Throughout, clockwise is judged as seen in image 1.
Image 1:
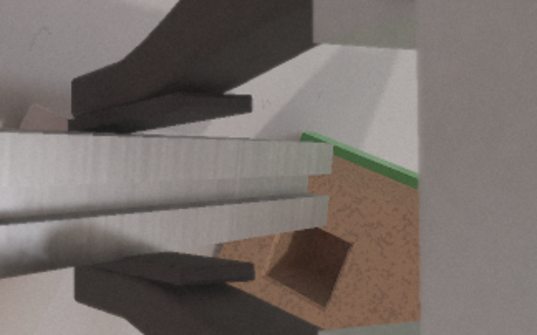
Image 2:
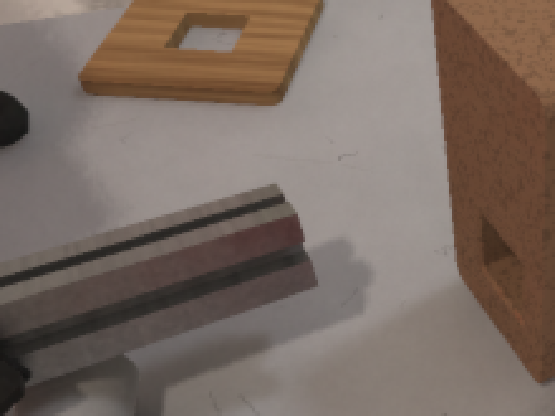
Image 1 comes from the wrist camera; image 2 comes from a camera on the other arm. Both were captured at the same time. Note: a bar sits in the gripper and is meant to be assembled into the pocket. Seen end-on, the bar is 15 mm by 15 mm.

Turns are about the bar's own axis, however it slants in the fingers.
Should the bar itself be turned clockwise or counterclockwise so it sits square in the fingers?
counterclockwise
